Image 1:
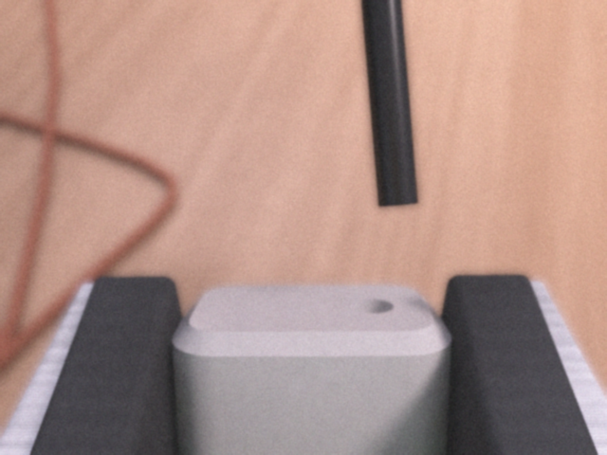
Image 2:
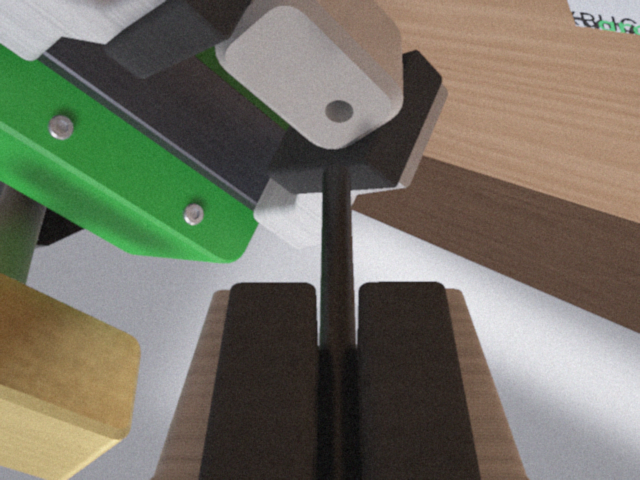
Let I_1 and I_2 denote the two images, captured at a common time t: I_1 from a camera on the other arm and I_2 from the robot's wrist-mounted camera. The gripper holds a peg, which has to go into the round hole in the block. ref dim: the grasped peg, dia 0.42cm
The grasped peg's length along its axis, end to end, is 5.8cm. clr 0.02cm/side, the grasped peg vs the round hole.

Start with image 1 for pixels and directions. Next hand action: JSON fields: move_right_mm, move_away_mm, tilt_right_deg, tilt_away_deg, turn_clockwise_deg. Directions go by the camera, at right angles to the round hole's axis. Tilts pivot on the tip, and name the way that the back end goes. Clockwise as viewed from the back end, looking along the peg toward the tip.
{"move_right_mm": -2.4, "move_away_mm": 1.5, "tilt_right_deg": 6, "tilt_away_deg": -8, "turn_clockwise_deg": 0}
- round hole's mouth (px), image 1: (372, 305)
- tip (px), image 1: (398, 205)
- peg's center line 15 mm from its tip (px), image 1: (385, 56)
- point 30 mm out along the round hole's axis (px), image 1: (377, 15)
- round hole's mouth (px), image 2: (339, 111)
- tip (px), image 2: (336, 176)
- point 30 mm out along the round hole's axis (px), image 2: (328, 263)
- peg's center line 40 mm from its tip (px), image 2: (338, 405)
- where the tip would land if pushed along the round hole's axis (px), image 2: (339, 125)
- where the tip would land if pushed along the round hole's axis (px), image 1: (395, 311)

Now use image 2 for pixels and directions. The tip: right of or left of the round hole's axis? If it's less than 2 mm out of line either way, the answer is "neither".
neither

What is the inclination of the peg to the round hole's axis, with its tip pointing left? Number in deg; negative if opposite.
2.5

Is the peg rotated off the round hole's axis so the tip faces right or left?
left
